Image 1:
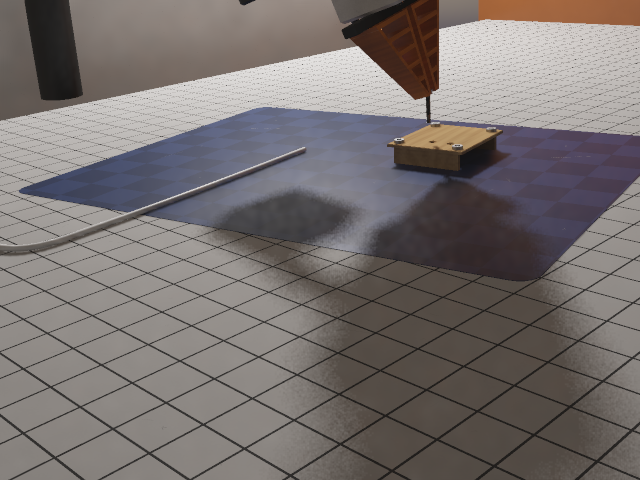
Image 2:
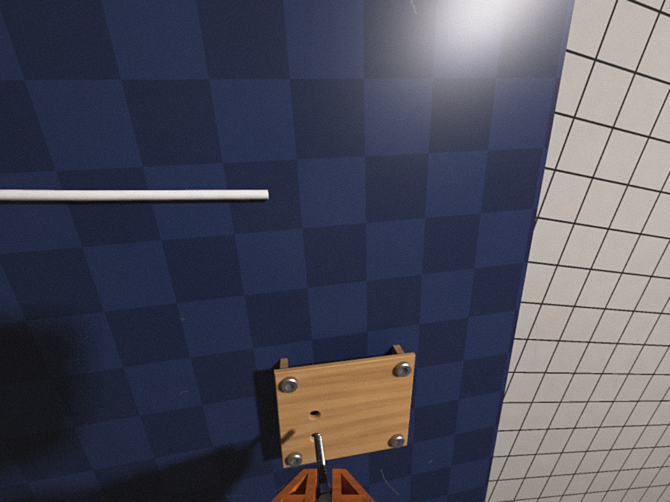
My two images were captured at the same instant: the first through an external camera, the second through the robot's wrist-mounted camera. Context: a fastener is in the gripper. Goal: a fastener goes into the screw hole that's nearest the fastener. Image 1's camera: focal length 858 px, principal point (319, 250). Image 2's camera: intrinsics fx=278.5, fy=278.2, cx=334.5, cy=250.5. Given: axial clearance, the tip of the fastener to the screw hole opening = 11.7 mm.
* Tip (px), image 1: (428, 122)
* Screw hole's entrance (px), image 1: (432, 141)
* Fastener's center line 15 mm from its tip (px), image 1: (428, 98)
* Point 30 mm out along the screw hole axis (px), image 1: (432, 93)
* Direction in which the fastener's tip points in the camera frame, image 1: [0.07, 0.93, 0.36]
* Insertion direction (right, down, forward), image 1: [0.06, 0.93, 0.36]
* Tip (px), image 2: (317, 436)
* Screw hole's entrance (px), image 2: (314, 415)
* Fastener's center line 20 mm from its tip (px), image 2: (325, 496)
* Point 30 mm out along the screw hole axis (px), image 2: (324, 496)
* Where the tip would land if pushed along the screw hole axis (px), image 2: (314, 410)
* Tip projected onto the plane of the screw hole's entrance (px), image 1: (428, 141)
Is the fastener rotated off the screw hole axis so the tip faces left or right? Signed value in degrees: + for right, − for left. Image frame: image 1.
0
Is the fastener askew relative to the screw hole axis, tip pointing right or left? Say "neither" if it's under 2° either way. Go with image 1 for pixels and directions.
neither
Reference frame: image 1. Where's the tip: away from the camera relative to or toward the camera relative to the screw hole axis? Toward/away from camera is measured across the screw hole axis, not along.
Away
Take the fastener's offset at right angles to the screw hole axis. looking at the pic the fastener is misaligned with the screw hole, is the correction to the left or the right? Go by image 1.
to the right
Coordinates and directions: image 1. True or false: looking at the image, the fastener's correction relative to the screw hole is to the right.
True
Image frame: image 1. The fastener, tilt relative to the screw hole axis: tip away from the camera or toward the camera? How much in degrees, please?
0°
